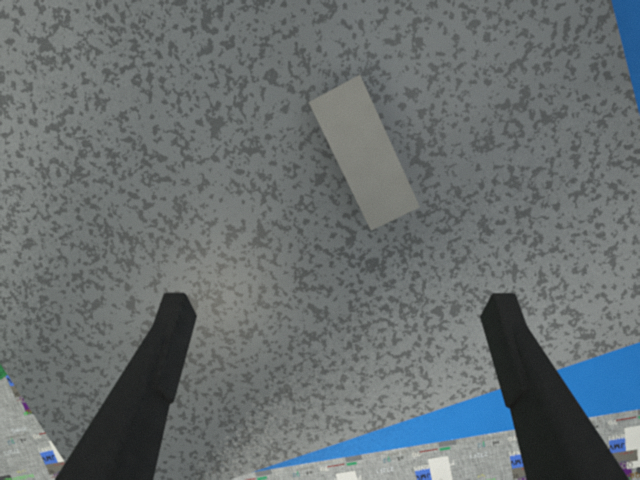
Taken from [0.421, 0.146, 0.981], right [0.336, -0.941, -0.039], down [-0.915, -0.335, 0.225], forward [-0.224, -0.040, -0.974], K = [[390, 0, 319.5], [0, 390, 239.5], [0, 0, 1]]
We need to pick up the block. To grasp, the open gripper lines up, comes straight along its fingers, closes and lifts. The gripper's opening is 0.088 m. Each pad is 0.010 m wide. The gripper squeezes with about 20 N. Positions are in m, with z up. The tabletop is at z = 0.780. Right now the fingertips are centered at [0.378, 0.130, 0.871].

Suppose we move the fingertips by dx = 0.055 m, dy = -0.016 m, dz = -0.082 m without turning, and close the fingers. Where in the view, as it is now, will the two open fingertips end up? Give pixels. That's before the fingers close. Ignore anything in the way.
[314, 148] and [500, 146]

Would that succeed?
Yes
